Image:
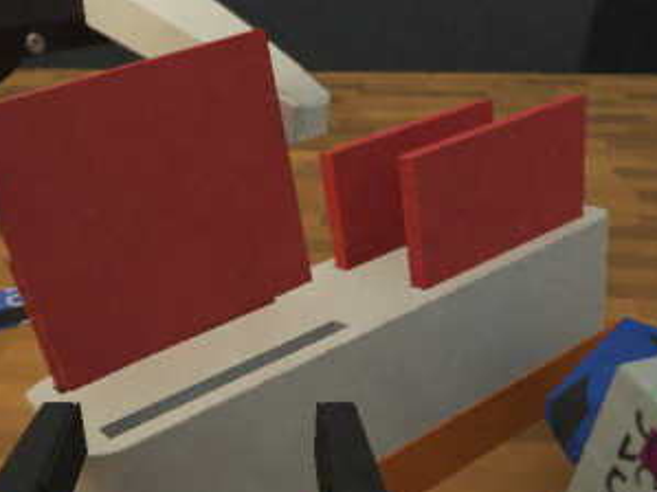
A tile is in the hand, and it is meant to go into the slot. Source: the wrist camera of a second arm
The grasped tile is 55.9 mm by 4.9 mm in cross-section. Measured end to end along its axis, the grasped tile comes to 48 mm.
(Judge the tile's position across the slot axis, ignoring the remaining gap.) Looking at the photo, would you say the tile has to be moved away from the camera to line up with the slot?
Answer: No
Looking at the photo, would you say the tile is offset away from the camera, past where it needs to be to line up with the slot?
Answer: Yes
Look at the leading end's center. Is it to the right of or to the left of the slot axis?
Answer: left
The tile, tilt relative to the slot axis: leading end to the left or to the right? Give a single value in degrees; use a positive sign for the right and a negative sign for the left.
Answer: 1
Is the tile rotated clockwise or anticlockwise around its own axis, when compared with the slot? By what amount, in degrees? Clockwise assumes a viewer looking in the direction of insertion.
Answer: 0°
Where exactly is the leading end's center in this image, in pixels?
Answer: (195, 329)
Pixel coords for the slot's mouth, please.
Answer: (232, 374)
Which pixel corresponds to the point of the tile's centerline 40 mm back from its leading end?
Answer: (135, 119)
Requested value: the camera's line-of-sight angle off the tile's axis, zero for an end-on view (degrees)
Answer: 68°
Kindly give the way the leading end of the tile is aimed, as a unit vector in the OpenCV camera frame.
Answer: [0.21, 0.84, 0.51]
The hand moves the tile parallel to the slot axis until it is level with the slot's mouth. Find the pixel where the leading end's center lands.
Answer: (206, 370)
